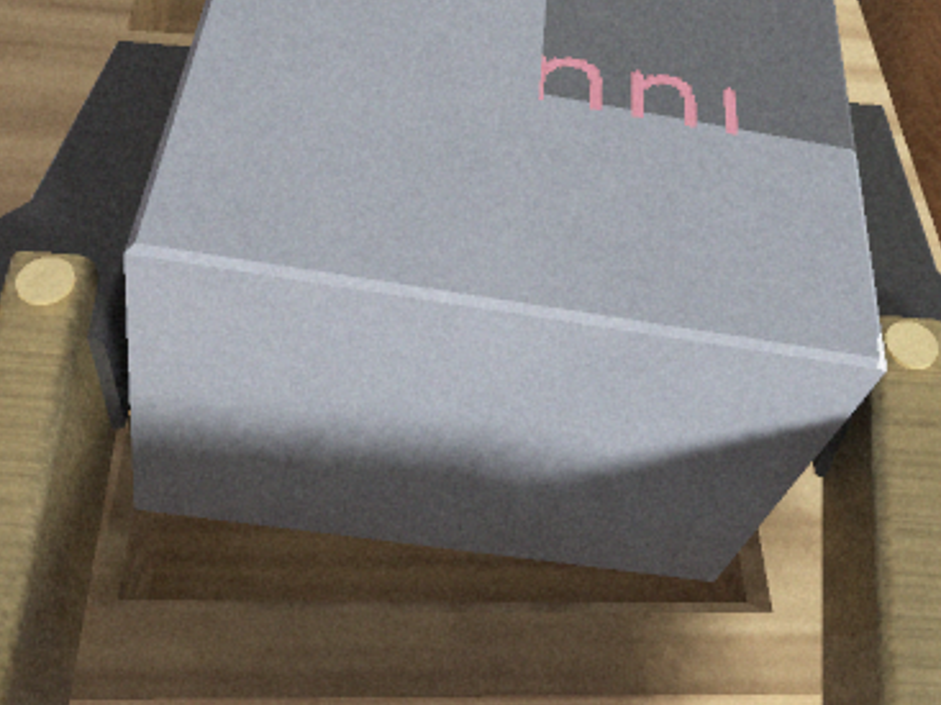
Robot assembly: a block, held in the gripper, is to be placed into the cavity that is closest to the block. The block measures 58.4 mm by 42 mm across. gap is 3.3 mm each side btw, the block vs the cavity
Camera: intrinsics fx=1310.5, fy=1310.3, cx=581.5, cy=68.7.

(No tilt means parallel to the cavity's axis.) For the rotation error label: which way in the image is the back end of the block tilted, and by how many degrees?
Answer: Right, 4.2°

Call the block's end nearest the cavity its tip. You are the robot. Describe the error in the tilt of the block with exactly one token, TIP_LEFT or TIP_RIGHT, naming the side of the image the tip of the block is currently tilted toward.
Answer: TIP_LEFT

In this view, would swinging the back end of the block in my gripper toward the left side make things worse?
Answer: No

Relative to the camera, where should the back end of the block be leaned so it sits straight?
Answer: Away from the camera

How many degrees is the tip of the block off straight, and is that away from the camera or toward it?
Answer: 4.3°, away from the camera

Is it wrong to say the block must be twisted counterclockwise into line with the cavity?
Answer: No

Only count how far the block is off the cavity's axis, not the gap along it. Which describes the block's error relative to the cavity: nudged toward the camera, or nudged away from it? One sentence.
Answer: It's nudged toward the camera.

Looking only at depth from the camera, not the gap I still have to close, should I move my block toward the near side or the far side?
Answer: Toward the far side.
